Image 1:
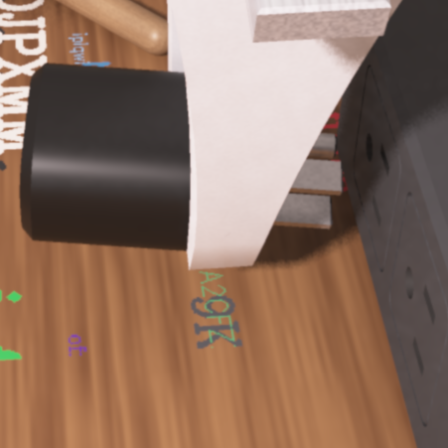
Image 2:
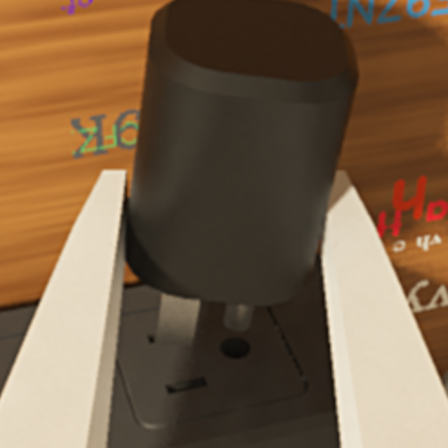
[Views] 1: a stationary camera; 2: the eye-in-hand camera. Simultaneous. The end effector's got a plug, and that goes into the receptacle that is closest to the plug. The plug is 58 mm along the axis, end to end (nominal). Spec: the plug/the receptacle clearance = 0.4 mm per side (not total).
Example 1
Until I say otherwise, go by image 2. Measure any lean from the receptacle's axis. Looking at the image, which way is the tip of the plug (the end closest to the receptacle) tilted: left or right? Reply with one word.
left
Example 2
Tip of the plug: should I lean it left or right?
Right.
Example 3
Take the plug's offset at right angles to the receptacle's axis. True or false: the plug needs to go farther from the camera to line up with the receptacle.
False
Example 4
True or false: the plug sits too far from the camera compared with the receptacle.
True
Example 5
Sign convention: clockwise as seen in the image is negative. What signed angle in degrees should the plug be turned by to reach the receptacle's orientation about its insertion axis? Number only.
17.6
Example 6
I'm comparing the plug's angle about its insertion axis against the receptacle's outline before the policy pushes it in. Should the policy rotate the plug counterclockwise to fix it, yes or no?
Yes.
